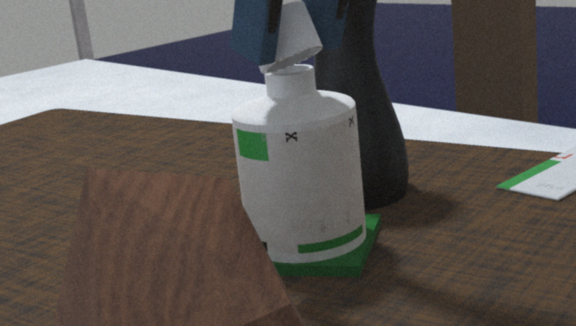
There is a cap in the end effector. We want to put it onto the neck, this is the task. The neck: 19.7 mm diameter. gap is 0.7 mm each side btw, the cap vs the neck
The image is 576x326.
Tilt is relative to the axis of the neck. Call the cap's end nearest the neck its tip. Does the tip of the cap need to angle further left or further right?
Further left

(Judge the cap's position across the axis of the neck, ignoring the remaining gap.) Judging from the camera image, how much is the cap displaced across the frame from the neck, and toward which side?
1.7 mm toward the right

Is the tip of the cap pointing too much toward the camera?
Yes

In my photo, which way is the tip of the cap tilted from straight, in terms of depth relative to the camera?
Toward the camera

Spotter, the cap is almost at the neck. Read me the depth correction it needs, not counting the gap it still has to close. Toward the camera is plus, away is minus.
-14.7 mm

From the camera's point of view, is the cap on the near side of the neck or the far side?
The near side.

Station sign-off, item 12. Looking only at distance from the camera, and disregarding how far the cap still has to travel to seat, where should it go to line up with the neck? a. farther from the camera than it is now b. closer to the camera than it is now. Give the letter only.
a
